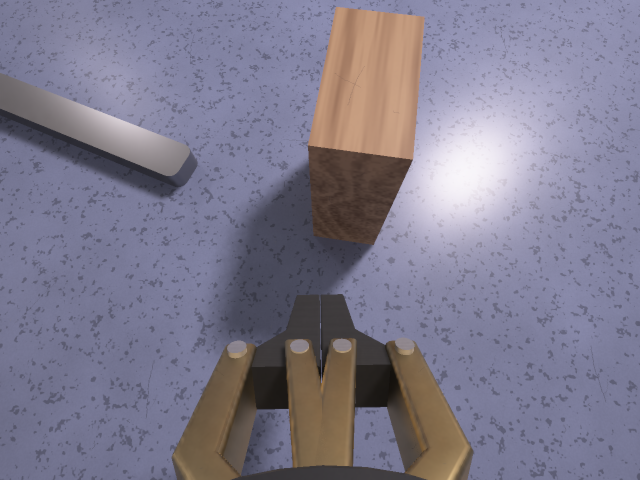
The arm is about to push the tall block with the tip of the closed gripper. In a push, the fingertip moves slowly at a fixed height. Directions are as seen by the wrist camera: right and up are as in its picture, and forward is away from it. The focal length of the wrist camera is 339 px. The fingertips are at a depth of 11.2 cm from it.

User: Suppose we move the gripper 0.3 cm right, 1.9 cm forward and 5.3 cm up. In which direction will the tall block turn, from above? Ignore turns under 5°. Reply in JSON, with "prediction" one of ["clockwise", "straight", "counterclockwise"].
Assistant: {"prediction": "clockwise"}

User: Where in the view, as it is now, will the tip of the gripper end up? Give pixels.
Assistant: (327, 163)

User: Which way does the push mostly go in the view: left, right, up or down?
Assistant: up

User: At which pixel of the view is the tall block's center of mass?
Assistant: (358, 147)

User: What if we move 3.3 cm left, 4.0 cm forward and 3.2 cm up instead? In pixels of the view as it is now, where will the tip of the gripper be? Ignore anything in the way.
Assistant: (246, 221)

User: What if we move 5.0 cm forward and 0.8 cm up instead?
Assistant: (320, 274)

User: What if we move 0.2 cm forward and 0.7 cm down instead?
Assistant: (320, 331)
